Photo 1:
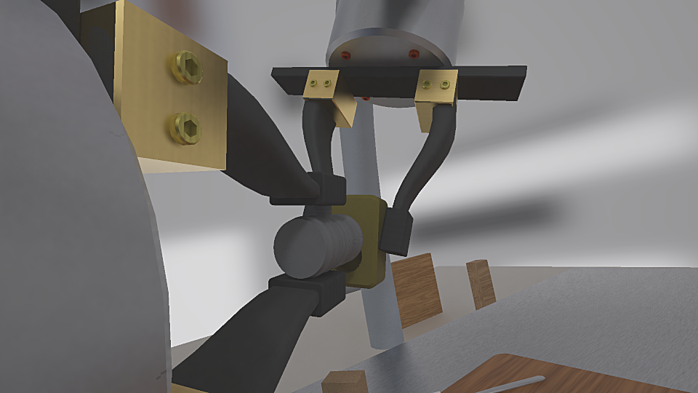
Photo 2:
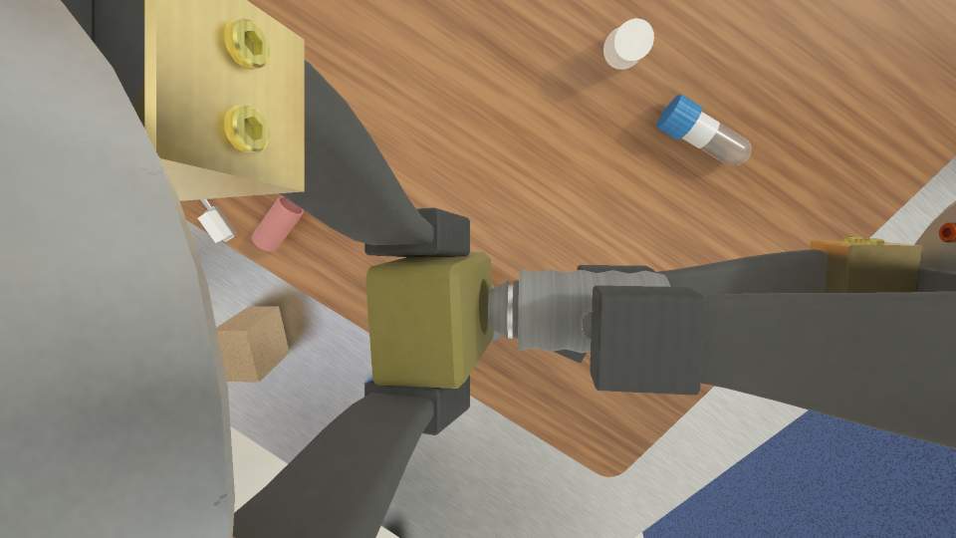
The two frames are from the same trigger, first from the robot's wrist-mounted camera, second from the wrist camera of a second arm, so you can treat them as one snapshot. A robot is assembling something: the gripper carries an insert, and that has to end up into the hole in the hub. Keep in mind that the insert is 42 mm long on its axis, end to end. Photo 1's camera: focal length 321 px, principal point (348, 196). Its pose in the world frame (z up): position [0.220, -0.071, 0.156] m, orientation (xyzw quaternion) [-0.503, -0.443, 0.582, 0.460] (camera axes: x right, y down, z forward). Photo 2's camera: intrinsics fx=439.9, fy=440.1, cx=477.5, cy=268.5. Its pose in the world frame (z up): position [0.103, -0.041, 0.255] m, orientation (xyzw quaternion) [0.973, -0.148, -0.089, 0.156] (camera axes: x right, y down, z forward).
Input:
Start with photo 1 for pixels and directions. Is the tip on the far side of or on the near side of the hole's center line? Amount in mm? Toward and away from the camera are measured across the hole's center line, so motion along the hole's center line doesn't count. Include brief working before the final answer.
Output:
Photo 1: tip at (346, 236), hole at (345, 256)
Photo 2: tip at (489, 308), hole at (484, 305)
Let g be the gap along the axis, d the offset away from photo 1's camera, and s the offset downward in photo 1
s ≈ -8.3 mm
In photo 1 it looks -1.9 mm out along the axis: 0.33 g + 0.94 d + 0.08 s = -1.9
In photo 2 it looks 1.3 mm out along the axis: 0.98 g + 0.07 d + 0.18 s = 1.3
Solving: g = 3.0 mm, d = -2.4 mm
=> near side, 2.4 mm

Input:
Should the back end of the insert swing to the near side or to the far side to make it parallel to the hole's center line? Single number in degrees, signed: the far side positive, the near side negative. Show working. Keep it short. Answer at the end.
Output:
Tip at (346, 236)
30 mm back along its center line: (315, 244)
If it were straight, that would be at (318, 237)
The difference has a component of 4.3 px to the far side
At about 2.64 px/mm, that's 4.3 / 2.64 = 1.6 mm
Its back end leans asin(1.6 / 30) = 3° that way, so its tip points to the near side
=> -3

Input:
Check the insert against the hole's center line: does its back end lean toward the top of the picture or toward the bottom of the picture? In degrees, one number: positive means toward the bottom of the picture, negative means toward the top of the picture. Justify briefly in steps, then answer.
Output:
Tip at (346, 236)
30 mm back along its center line: (315, 244)
If it were straight, that would be at (318, 237)
The difference has a component of 6.6 px toward the bottom of the picture
At about 2.89 px/mm, that's 6.6 / 2.89 = 2.3 mm
Its back end leans asin(2.3 / 30) = 4° that way, so its tip points toward the top of the picture
=> 4
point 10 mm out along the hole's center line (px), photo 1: (337, 257)
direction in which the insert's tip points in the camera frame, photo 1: [0.35, 0.03, 0.94]
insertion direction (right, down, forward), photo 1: [0.31, 0.11, 0.94]
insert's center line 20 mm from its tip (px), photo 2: (570, 310)
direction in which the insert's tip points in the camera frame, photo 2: [-0.99, -0.01, 0.12]
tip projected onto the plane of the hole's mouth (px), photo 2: (478, 308)
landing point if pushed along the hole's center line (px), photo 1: (348, 236)
